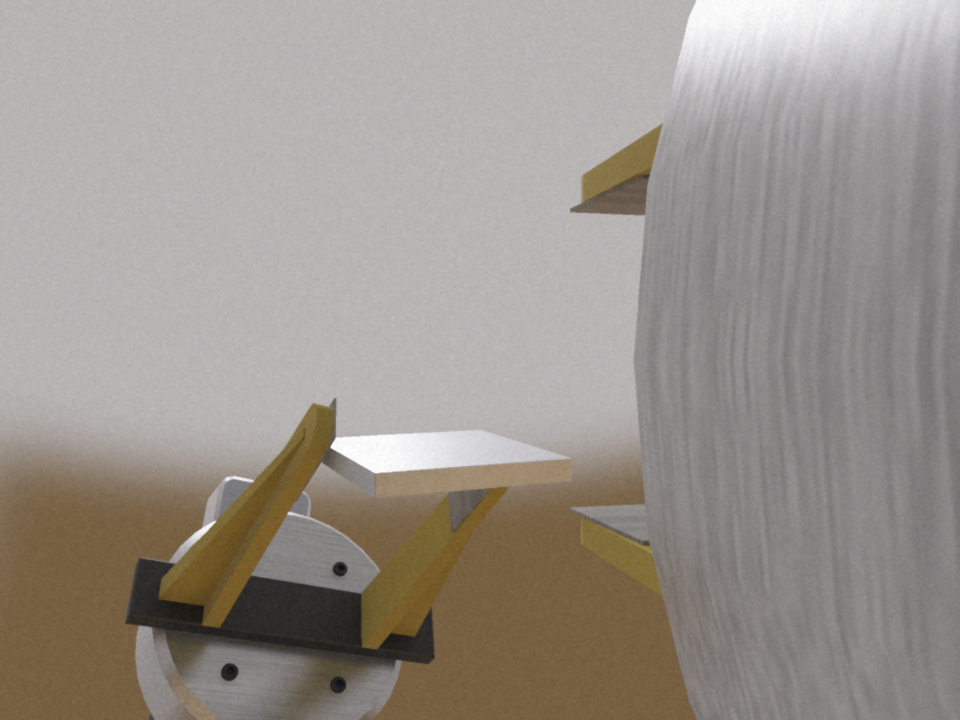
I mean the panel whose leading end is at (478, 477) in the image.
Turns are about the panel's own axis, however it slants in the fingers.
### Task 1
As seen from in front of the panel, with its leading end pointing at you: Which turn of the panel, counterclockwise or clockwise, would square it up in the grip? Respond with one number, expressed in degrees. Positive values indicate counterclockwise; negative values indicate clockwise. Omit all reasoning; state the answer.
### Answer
-16
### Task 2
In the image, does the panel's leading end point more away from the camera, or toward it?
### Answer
toward
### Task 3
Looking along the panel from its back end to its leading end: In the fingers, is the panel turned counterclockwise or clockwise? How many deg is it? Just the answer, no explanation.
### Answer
clockwise, 16°
